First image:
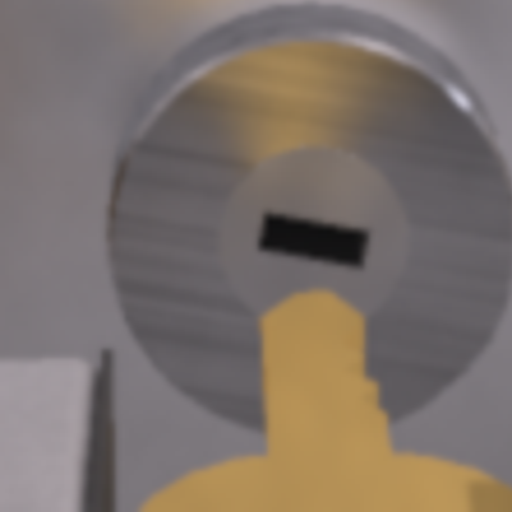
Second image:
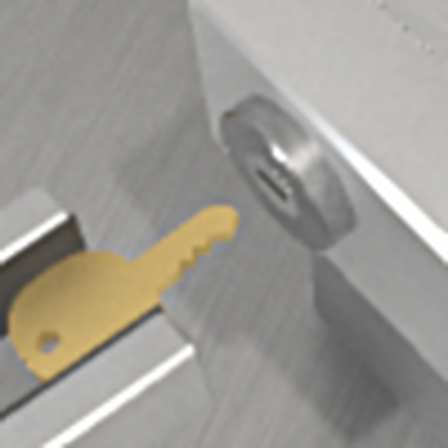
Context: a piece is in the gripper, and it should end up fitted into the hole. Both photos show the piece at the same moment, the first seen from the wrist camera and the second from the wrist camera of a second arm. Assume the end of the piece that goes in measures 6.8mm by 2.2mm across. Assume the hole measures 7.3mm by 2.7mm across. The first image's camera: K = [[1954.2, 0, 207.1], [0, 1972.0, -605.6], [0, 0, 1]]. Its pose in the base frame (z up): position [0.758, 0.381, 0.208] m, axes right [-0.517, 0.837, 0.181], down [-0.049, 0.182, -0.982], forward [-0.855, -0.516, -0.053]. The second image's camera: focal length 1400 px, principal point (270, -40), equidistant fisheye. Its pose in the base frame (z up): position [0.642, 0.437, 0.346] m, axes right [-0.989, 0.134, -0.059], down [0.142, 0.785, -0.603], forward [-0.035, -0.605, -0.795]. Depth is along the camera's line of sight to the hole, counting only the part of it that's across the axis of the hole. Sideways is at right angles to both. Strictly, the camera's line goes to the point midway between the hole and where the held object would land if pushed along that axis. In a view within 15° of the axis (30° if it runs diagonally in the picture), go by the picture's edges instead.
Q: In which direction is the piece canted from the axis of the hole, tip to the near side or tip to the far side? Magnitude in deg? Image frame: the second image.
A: 0°
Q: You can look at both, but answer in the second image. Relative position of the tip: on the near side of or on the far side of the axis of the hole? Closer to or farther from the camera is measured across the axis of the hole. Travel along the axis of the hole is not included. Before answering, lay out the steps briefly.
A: The second image: tip at (234, 213), hole at (271, 184)
The first image: tip at (314, 309), hole at (313, 240)
Let g be the gap along the axis, d the offset away from the second image's camera, and s the offset downward in the second image
s ≈ 0.1 mm
In the second image it looks 7.5 mm out along the axis: 0.97 g + 0.26 d = 7.5
In the first image it looks -0.5 mm across the axis (right is positive): -0.66 d + 0.75 s = -0.5
Solving: g = 7.5 mm, d = 0.9 mm
=> Far side
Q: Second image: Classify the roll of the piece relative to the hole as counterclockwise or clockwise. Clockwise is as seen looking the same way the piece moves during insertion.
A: Counterclockwise
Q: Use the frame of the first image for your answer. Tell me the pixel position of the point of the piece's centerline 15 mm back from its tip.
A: (328, 447)
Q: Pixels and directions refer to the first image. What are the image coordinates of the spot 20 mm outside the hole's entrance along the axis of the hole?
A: (332, 409)
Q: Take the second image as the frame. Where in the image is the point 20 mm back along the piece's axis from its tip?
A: (135, 286)
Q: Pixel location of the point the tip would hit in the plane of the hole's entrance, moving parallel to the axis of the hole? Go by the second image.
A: (271, 185)
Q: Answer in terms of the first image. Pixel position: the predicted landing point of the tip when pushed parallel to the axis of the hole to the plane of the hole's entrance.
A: (307, 250)
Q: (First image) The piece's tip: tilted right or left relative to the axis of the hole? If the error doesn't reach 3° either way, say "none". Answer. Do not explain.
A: none
